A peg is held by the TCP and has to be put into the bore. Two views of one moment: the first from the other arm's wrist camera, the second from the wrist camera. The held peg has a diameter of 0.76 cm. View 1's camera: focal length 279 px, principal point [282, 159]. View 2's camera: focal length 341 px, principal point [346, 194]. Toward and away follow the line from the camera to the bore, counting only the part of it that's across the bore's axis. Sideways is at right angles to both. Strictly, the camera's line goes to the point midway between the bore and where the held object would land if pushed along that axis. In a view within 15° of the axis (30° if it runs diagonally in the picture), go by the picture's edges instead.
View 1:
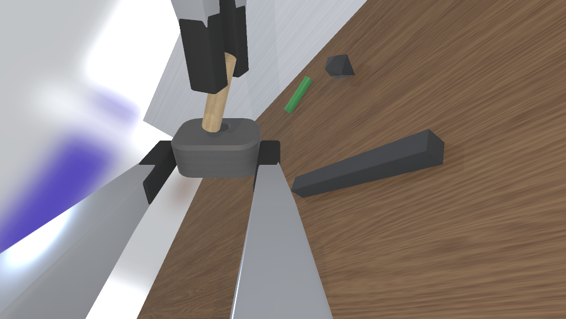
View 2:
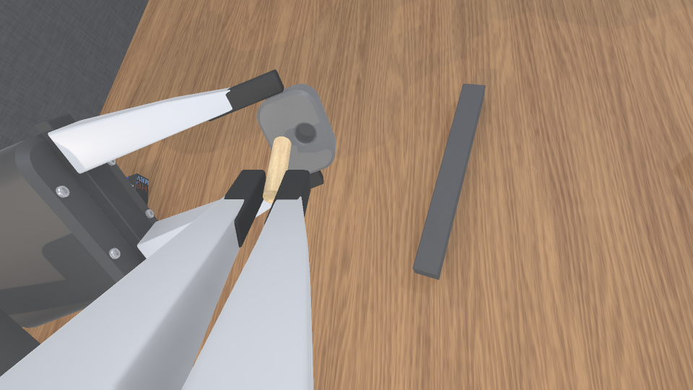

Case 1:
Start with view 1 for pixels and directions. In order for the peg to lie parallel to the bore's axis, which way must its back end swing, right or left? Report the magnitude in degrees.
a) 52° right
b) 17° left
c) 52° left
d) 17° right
b
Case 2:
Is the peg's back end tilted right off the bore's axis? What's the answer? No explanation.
Yes
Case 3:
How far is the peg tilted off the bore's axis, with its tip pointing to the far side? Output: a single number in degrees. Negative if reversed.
+11
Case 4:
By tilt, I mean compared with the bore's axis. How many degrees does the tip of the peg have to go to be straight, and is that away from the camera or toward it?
11°, toward the camera
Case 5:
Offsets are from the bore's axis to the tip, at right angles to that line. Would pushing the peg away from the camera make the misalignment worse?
No
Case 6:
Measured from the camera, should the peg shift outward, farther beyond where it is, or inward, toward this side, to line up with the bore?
Outward
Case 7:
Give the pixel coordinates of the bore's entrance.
[218, 126]
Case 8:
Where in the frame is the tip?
[211, 126]
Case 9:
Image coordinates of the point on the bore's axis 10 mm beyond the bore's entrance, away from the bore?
[215, 106]
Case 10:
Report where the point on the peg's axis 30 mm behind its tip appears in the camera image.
[224, 60]
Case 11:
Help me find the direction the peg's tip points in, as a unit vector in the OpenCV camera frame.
[-0.33, 0.71, 0.62]
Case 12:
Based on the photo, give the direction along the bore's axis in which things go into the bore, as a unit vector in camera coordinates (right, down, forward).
[0.00, 0.81, 0.58]
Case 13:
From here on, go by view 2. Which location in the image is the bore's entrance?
[305, 134]
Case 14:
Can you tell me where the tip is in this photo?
[282, 143]
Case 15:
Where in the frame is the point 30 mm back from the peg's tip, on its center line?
[273, 194]
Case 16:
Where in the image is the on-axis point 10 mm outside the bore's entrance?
[302, 141]
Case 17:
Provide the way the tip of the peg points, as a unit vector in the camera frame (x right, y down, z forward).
[-0.02, -0.74, 0.68]
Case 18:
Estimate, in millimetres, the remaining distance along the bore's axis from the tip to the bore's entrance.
5.1 mm
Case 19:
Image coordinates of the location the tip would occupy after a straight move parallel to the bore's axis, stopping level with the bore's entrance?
[284, 139]
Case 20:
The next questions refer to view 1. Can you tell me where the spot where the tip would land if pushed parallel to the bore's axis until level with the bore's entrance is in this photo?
[212, 137]
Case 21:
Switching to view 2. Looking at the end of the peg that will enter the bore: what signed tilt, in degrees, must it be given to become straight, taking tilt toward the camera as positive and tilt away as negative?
-17°
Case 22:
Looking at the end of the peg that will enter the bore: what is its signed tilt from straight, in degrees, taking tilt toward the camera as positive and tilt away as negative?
17°
